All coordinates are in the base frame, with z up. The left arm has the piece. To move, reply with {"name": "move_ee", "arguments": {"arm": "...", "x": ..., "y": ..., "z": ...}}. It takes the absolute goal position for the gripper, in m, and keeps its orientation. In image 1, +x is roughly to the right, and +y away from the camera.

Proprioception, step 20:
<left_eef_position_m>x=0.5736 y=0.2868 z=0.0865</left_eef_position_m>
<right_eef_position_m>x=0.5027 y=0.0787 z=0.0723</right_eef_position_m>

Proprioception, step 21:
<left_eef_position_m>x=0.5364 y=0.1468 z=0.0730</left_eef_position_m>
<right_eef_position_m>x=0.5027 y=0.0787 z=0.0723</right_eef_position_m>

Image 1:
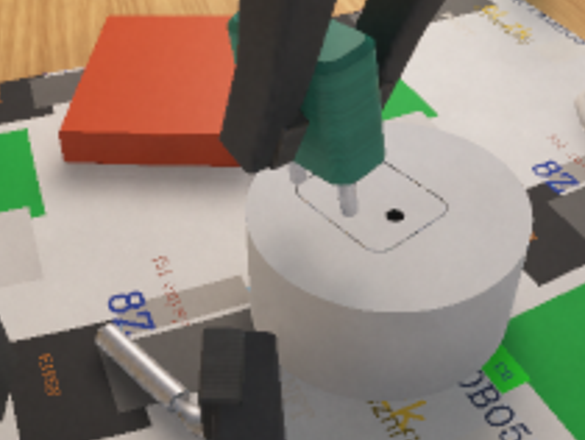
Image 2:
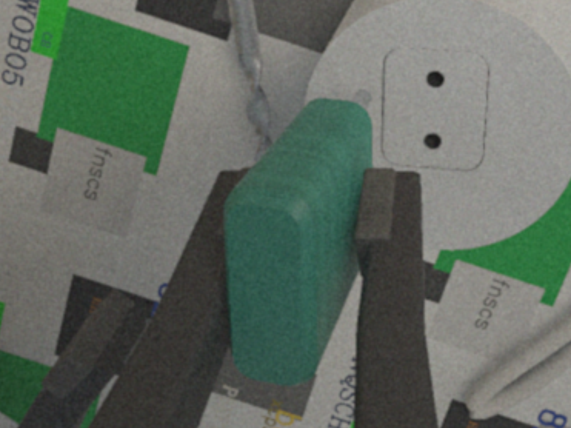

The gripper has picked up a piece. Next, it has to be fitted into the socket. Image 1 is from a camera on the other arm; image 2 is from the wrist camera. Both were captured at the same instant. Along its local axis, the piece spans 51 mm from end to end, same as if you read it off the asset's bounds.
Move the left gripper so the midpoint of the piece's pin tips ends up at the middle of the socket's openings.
{"name": "move_ee", "arguments": {"arm": "left", "x": 0.5496, "y": 0.1581, "z": 0.0622}}
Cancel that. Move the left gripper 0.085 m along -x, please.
{"name": "move_ee", "arguments": {"arm": "left", "x": 0.4514, "y": 0.1468, "z": 0.0730}}
